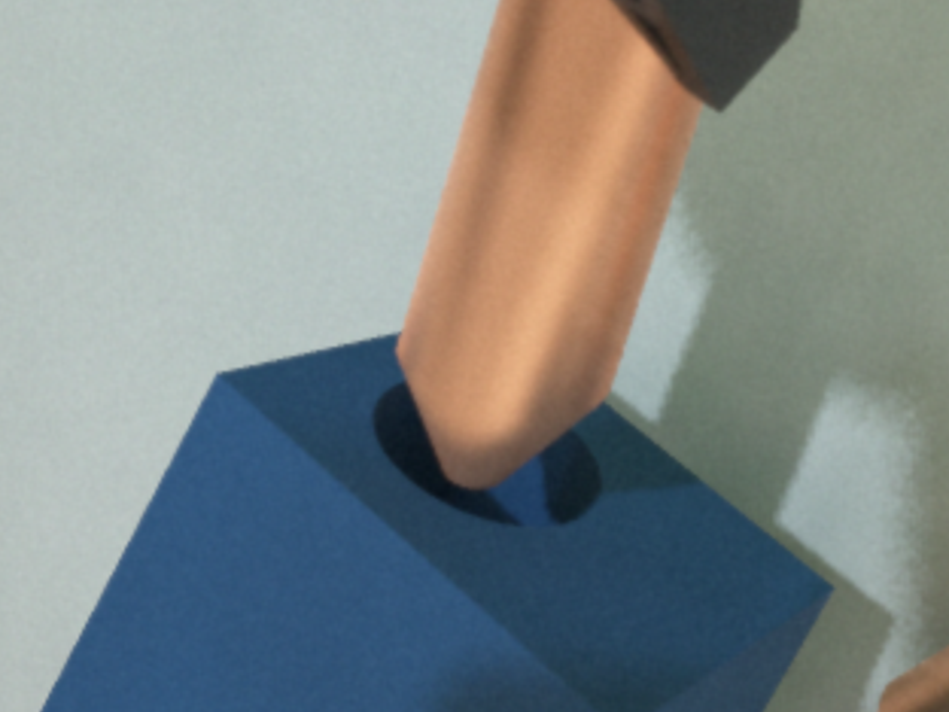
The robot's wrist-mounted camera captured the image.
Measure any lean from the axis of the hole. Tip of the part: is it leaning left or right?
Right.
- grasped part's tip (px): (474, 470)

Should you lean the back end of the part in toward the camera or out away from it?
away
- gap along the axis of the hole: 3.7 mm

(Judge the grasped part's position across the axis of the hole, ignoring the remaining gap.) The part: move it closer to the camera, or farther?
Farther

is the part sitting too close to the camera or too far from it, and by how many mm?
too close to the camera, 12.0 mm
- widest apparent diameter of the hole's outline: 242 px
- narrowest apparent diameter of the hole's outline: 129 px
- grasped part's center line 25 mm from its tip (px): (537, 267)
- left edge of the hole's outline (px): (379, 398)
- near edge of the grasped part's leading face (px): (465, 487)
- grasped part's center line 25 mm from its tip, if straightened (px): (579, 278)
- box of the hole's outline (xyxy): [373, 376, 601, 527]
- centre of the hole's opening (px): (491, 448)
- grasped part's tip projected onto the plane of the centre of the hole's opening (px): (459, 499)
